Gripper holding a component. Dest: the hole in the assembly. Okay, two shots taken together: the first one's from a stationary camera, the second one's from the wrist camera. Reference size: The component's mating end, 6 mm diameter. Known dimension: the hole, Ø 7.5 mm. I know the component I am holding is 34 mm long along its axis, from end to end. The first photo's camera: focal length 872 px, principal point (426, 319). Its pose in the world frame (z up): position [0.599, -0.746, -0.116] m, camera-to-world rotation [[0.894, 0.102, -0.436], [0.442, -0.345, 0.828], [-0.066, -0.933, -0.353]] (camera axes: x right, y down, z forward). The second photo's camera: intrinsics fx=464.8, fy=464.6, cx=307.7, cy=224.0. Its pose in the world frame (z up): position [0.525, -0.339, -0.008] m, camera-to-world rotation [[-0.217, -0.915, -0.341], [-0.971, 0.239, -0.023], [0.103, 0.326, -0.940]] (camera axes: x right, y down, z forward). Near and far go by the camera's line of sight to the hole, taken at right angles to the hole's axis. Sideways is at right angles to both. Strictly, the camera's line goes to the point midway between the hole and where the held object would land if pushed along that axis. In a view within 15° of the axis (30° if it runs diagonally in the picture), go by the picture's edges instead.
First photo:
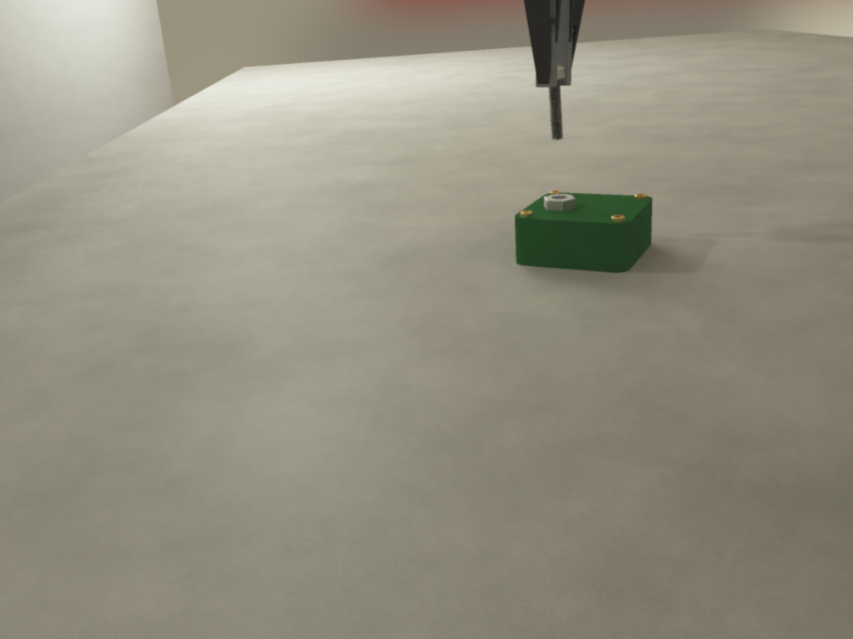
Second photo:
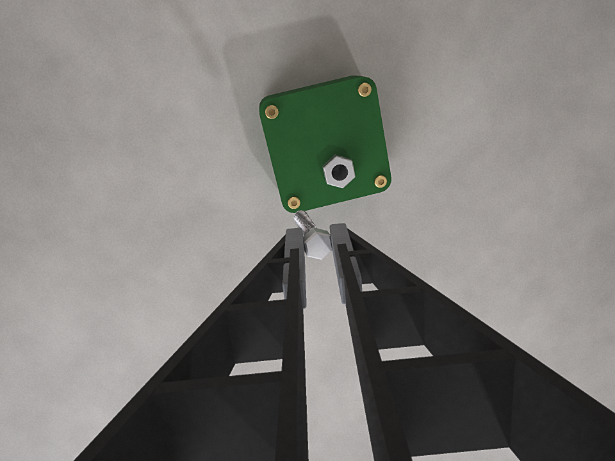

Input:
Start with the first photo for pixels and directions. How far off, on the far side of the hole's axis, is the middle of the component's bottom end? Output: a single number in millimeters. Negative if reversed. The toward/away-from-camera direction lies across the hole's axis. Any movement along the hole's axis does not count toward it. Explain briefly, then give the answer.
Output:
The first photo: tip at (557, 138), hole at (559, 197)
The second photo: tip at (300, 216), hole at (339, 172)
Let g be the gap along the axis, d the offset away from the first photo's camera, and s the offset to the right in the first photo
s ≈ -0.7 mm
In the first photo it looks 28.0 mm out along the axis: 0.97 g + 0.23 d = 28.0
In the second photo it looks -23.4 mm across the axis (right is positive): -0.99 d + 0.11 s = -23.4
Solving: g = 23.3 mm, d = 23.6 mm
=> 23.6
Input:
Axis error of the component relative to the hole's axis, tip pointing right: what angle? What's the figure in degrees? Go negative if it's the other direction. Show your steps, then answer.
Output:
Tip at (557, 138)
20 mm back along its center line: (554, 96)
If it were straight, that would be at (556, 96)
The difference has a component of 1.8 px left
At about 2.15 px/mm, that's 1.8 / 2.15 = 0.8 mm
Its tail end leans asin(0.8 / 20) = 2° that way, so its tip points right
=> 2
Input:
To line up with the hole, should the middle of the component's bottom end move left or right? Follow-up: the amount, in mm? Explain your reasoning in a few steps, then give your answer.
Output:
Tip at (557, 138), hole at (559, 197)
Gap along the axis ≈ 23.2 mm
Pushed straight in, it lands at (557, 186)
Its miss has a component of 1.5 px left
Scale that way ≈ 2.12 px/mm
Offset = 1.5 / 2.12 = 0.7 mm
=> Right, 0.7 mm
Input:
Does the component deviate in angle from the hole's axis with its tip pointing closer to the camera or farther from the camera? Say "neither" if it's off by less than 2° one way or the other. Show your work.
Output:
If it were straight, the component would be seen about 81° from end-on
It's seen about 75° from end-on
Its tail end leans 81 - 75 = 6° closer to the camera, so its tip points farther from the camera
=> Farther
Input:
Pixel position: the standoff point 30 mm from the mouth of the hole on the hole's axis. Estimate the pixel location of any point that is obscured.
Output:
(558, 132)
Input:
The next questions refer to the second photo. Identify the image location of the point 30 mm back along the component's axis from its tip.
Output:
(316, 242)
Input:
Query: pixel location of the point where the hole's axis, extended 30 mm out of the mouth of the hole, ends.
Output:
(352, 189)
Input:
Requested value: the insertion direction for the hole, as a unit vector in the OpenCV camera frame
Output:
[-0.10, -0.33, 0.94]
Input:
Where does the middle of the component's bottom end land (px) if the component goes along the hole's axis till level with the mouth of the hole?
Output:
(296, 201)
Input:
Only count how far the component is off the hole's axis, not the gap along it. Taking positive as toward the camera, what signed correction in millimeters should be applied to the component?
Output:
+2.9 mm
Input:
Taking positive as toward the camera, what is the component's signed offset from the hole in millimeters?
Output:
-2.9 mm
